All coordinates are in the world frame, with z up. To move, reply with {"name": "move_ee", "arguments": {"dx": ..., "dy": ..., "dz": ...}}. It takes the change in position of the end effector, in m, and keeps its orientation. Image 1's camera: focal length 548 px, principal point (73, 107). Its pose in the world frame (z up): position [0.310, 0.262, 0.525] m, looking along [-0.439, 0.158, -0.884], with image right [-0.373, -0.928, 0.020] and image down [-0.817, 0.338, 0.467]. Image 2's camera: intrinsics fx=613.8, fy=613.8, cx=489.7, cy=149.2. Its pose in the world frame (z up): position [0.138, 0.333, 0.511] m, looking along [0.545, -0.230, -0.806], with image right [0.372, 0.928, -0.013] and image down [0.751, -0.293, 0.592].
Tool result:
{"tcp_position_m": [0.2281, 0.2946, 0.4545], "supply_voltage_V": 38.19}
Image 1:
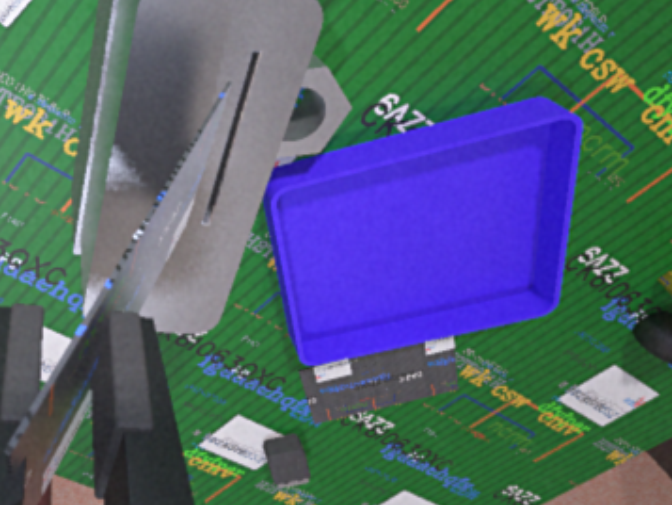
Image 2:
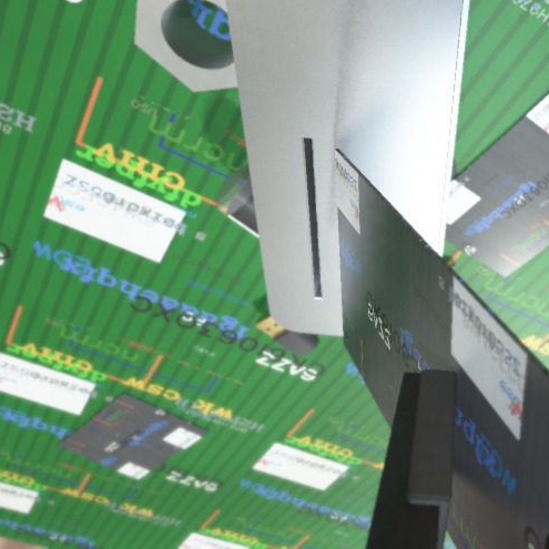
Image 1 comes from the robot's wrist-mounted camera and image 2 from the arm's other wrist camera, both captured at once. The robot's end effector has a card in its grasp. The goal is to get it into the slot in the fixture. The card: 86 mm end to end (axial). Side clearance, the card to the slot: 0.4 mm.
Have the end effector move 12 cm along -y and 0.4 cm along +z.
{"name": "move_ee", "arguments": {"dx": 0.0000, "dy": -0.1200, "dz": 0.0040}}

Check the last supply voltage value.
38.19 V

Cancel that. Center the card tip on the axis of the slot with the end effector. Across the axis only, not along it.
{"name": "move_ee", "arguments": {"dx": -0.0036, "dy": -0.0079, "dz": 0.0000}}
